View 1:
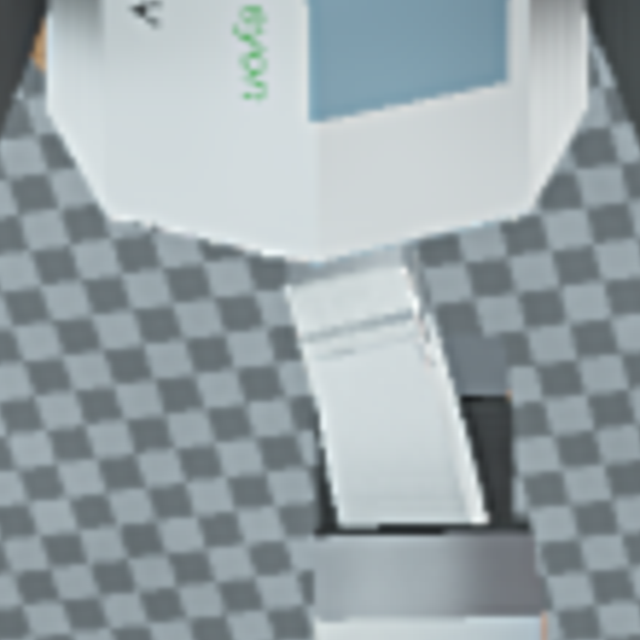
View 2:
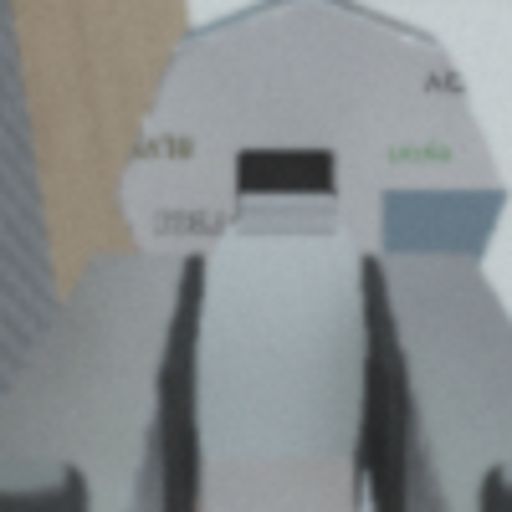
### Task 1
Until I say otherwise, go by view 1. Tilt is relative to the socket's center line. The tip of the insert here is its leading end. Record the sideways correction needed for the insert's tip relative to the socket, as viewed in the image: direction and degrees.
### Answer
Right, 13°
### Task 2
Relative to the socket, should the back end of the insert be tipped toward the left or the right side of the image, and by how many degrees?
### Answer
Toward the left side, 13 degrees
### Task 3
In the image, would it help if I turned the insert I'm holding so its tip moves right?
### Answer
Yes
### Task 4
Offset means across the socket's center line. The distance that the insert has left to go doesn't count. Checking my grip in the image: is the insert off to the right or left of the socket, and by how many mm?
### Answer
Right, 1.6 mm
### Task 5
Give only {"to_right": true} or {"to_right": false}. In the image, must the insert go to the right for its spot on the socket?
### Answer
{"to_right": false}
